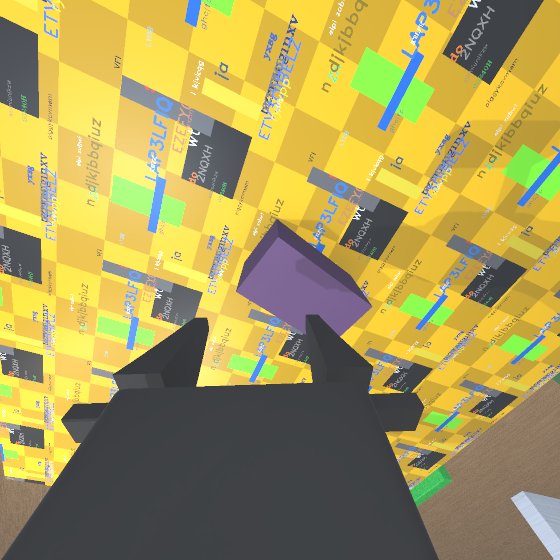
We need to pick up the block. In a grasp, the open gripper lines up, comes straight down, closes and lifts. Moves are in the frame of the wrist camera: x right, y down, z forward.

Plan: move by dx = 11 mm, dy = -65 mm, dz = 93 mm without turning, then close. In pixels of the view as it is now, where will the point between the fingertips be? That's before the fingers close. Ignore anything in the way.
[279, 232]

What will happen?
It slips out as the fingers close.

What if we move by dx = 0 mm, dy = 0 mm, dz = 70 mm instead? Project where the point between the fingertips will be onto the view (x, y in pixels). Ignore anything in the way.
[265, 306]

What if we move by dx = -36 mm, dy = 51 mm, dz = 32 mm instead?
[206, 391]

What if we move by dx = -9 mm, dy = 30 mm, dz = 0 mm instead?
[239, 379]

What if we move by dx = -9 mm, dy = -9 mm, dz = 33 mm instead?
[248, 299]

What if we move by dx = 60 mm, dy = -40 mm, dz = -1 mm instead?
[373, 244]

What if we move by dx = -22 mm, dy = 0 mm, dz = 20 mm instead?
[223, 315]

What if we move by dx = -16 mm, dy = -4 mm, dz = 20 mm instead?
[233, 309]

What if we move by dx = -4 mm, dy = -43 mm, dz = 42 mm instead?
[257, 249]
